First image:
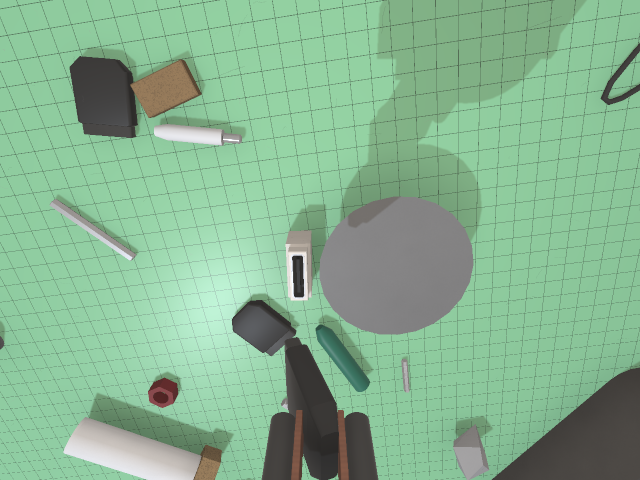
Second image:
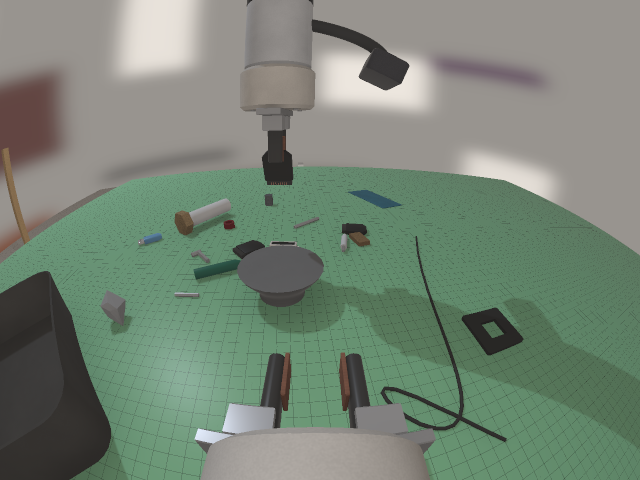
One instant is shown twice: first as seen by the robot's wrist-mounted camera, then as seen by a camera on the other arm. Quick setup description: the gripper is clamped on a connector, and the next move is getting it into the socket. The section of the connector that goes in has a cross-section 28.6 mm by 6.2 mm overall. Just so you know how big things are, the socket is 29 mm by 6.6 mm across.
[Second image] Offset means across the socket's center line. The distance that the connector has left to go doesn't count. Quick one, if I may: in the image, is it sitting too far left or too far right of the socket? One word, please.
left
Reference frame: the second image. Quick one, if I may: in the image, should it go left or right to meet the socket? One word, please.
right
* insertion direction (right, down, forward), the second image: [-0.02, 0.90, 0.44]
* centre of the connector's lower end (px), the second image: [279, 183]
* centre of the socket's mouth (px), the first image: [298, 276]
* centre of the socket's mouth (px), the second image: [283, 243]
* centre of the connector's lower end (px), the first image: [292, 366]
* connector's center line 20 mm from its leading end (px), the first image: [307, 403]
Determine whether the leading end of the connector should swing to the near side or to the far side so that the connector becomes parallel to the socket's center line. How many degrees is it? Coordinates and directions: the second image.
20 degrees to the near side
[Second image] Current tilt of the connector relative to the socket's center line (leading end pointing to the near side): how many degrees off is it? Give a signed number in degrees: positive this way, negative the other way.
-20
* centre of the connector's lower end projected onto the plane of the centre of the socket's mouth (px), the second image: [282, 244]
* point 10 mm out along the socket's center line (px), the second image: [283, 236]
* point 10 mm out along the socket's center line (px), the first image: [297, 284]
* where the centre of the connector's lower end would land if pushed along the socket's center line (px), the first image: [302, 278]
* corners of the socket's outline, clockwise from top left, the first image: [292, 255], [303, 255], [304, 297], [293, 297]
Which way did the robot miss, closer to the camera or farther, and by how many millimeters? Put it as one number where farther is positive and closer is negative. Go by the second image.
-2.0 mm
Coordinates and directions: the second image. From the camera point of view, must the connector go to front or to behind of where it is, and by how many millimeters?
To behind, 2.0 mm
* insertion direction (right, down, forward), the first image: [0.00, -0.36, 0.93]
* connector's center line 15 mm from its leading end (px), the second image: [278, 172]
